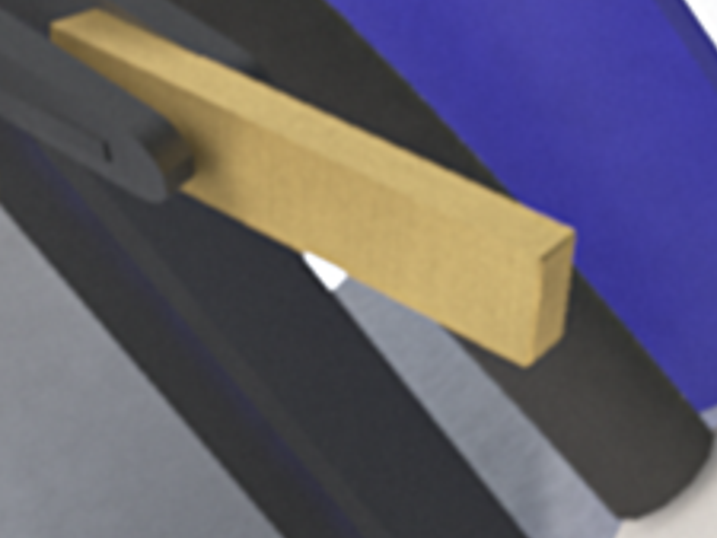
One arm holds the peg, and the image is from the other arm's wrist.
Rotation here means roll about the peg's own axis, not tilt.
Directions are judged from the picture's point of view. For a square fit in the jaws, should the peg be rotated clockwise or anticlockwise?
anticlockwise
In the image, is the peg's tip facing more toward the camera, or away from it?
toward
